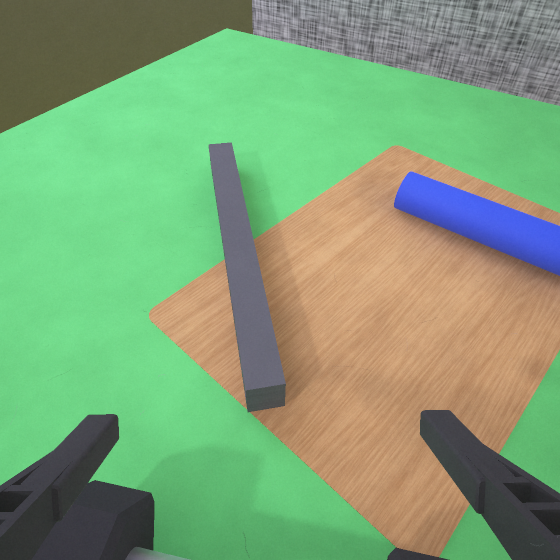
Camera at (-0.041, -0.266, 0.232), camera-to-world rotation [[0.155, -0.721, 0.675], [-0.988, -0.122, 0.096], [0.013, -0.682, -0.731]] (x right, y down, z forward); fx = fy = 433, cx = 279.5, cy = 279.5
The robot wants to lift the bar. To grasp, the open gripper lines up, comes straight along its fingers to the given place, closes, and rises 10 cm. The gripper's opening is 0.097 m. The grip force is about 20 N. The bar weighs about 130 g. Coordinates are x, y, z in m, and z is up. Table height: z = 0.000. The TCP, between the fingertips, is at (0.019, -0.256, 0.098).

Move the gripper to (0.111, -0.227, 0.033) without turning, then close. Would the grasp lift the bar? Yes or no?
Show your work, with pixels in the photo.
Open fingertips: (164, 318) and (331, 317)
Their height above the table: 0.033 m
Way in: clear.
Between the pads: nothing. They close 0.007 m to the side of it.
Answer: No
